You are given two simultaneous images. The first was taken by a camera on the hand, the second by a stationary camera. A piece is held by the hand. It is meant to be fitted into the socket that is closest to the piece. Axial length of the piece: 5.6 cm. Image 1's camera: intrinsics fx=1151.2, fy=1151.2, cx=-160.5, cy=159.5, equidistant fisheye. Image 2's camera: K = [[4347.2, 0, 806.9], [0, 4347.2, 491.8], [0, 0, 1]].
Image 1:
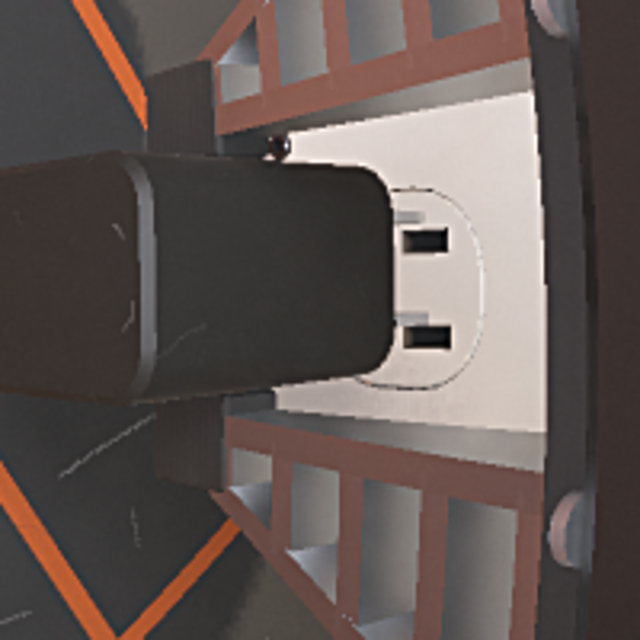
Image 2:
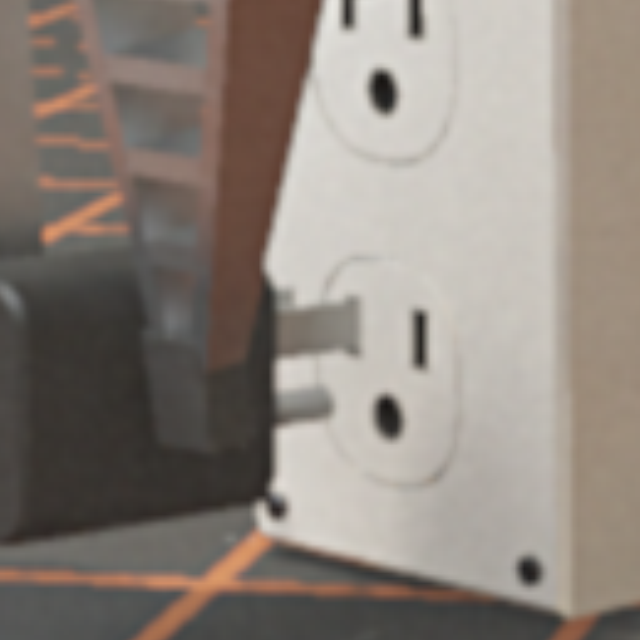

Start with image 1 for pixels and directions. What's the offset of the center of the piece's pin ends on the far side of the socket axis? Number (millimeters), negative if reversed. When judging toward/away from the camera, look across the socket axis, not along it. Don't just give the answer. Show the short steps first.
Image 1: leading end at [378, 269], socket at [396, 289]
Image 2: leading end at [326, 356], socket at [387, 372]
Let g be the gap along the axis, d the offset away from image 1's camera, and s the offset downward in image 1
s ≈ -2.9 mm
In image 1 it looks 2.3 mm out along the axis: 0.61 g + 0.79 d + 0.01 s = 2.3
In image 2 it looks -3.4 mm across the axis (down is positive): 0.97 d + 0.23 s = -3.4
Solving: g = 7.5 mm, d = -2.8 mm
Answer: -2.8

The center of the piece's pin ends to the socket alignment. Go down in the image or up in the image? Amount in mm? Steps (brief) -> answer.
Leading end at [378, 269], socket at [396, 289]
Gap along the axis ≈ 7.5 mm
Pushed straight in, it lands at [411, 267]
Its miss has a component of 21.3 px up in the image
Scale that way ≈ 7.37 px/mm
Offset = 21.3 / 7.37 = 2.9 mm
Answer: 2.9 mm down

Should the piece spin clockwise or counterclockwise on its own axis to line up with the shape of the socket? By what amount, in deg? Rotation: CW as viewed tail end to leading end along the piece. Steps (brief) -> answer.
Across its leading end, its midline runs from [376, 215] to [379, 323]
Matched to the socket, that would run from [376, 215] to [378, 323]
So it's rolled about 0°
Answer: 0°

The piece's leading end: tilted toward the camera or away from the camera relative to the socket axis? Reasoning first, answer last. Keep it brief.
Leading end at [378, 269]
50 mm back along its center line: [86, 279]
If it were straight, that would be at [76, 286]
The difference has a component of 9.3 px toward the camera
At about 5.74 px/mm, that's 9.3 / 5.74 = 1.6 mm
Its tail end leans asin(1.6 / 50) = 2° that way, so its leading end points away from the camera
Answer: away
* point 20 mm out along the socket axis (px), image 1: [301, 297]
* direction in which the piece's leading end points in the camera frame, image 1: [0.90, 0.04, 0.44]
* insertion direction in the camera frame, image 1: [0.91, 0.02, 0.42]
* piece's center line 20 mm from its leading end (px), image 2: [201, 374]
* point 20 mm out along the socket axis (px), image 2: [266, 396]
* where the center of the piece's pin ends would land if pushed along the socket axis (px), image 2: [371, 348]
